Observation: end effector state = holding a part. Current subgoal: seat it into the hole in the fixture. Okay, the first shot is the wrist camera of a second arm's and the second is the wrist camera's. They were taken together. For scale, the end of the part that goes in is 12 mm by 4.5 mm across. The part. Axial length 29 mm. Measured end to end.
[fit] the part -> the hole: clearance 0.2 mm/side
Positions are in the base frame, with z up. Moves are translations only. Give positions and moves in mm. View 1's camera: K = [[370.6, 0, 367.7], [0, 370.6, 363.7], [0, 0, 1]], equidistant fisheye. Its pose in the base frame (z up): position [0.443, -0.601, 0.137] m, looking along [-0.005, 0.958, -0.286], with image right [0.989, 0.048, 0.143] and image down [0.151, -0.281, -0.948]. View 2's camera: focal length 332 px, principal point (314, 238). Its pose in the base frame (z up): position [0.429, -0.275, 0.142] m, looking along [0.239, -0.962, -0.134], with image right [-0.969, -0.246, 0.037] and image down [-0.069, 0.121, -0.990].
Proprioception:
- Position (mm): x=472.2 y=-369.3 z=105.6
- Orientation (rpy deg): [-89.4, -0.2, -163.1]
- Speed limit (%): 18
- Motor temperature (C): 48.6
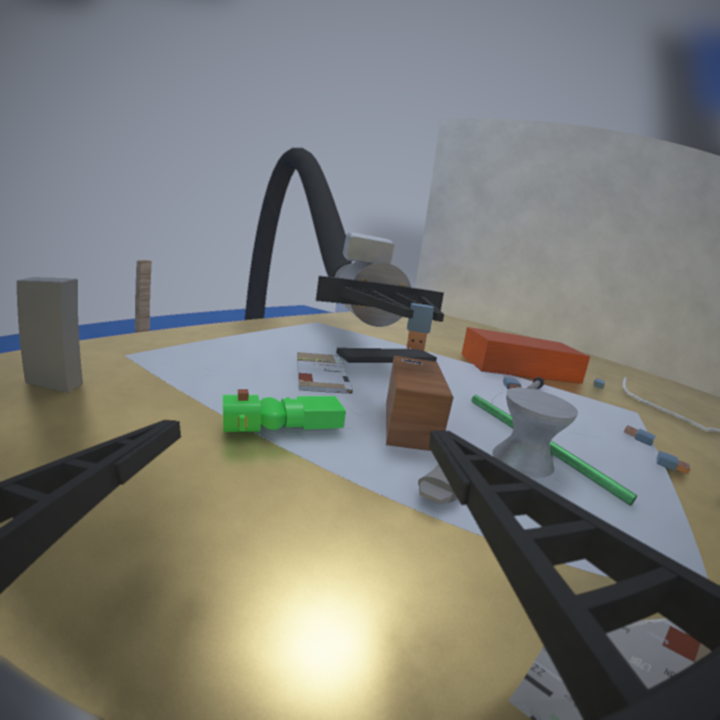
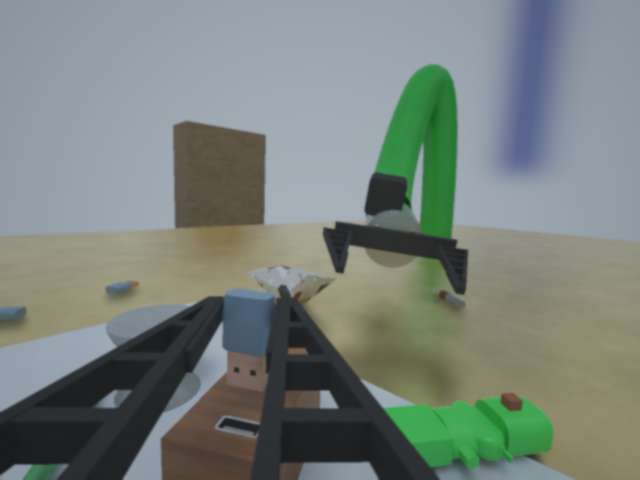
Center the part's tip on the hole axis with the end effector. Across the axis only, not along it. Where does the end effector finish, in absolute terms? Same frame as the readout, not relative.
x=472.4 y=-364.5 z=105.6

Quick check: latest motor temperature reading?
48.6 C

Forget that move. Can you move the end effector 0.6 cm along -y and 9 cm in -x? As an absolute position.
x=382.2 y=-375.3 z=105.6
